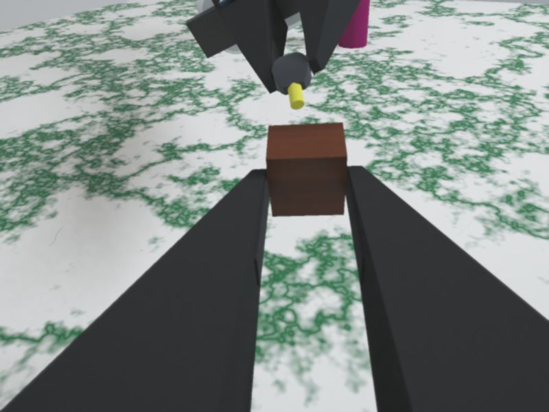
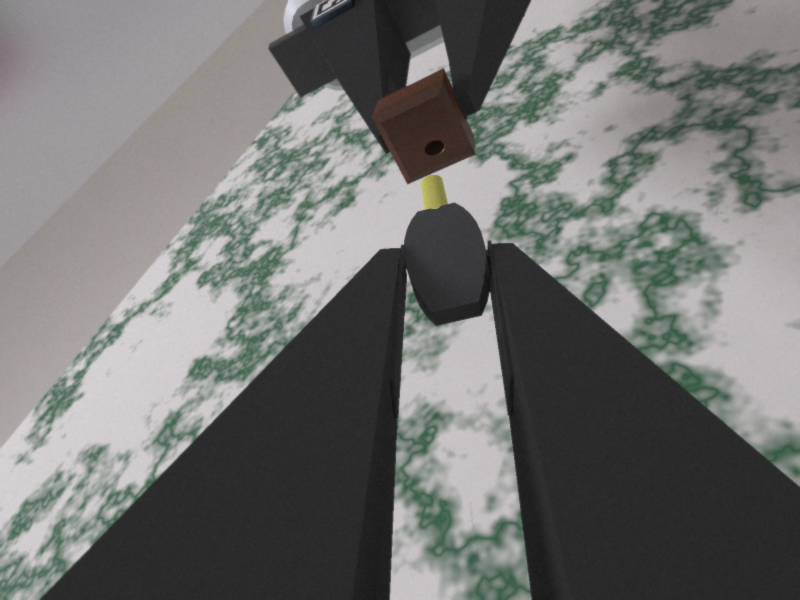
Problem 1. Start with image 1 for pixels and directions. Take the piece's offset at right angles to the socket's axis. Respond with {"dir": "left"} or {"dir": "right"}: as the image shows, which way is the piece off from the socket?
{"dir": "left"}

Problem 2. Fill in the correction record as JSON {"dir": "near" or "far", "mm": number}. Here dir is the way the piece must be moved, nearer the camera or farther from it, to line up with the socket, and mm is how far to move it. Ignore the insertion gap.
{"dir": "far", "mm": 2}

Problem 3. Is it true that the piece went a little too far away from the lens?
No

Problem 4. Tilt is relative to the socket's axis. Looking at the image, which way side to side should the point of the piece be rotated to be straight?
Left

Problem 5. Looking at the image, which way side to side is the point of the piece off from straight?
Right

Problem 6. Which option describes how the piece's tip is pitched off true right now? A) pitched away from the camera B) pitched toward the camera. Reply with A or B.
B

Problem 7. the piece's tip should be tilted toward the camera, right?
no
